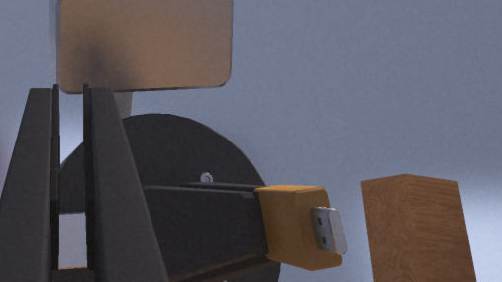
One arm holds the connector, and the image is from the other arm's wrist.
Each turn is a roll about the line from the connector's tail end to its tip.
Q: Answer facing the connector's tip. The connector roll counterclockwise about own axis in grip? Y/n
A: Yes
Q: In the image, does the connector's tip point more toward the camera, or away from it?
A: Toward
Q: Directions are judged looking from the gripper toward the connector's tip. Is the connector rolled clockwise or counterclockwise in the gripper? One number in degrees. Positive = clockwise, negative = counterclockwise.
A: 5
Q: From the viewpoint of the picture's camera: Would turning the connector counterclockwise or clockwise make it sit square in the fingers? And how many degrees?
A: Clockwise, 5 degrees
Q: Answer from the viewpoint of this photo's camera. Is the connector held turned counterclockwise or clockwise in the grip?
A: Counterclockwise
